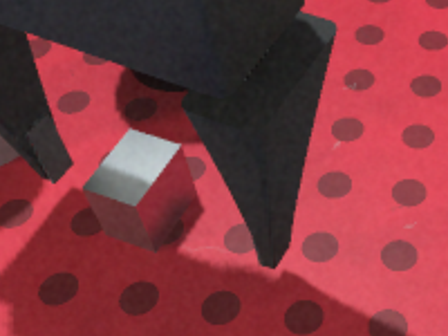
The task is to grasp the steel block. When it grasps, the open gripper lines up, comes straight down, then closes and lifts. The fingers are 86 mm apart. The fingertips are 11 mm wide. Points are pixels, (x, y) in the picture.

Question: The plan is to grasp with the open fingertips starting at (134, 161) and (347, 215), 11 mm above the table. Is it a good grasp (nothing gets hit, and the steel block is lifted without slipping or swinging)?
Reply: No
